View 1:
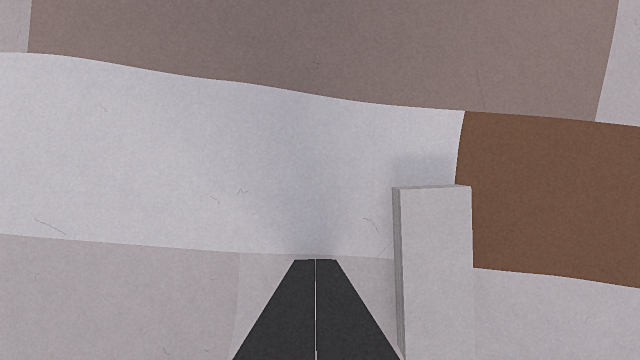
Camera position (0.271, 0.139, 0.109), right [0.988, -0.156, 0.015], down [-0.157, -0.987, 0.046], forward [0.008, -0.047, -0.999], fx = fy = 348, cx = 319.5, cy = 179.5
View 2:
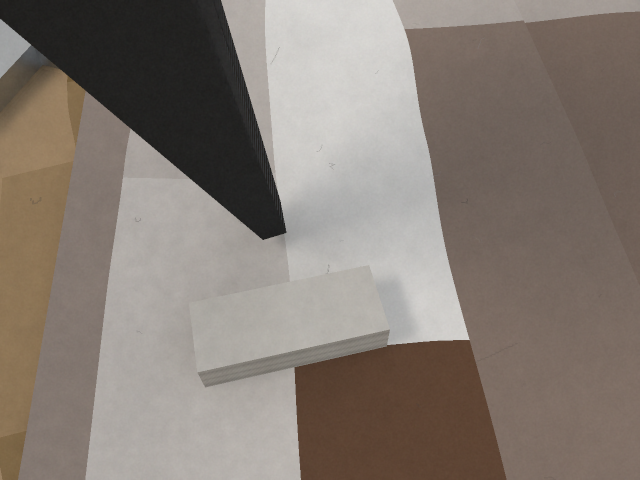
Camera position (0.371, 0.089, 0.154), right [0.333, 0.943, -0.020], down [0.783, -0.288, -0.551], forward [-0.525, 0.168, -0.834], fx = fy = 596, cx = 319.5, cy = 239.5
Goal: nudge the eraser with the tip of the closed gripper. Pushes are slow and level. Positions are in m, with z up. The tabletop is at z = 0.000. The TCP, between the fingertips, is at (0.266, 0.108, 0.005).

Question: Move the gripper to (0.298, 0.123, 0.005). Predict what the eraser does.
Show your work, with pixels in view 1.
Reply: The push goes from (315, 268) to (411, 202).
In view 1, it goes mostly right.
The center of mass is at (431, 270).
The push's line passes above the center of mass.
Pushing right, above the center of mass, turns it clockwise.
Answer: It slides, and turns clockwise by about 25° (seen from above).
